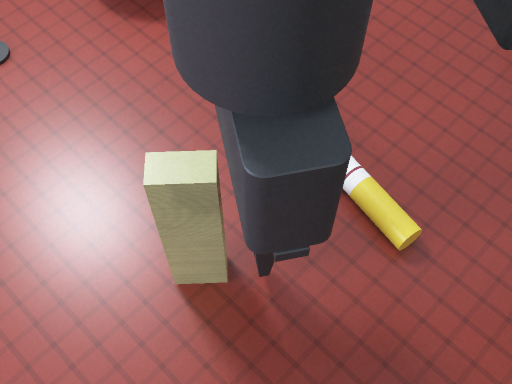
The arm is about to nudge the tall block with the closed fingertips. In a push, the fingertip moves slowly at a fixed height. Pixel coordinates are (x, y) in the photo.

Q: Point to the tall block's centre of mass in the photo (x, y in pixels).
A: (192, 227)
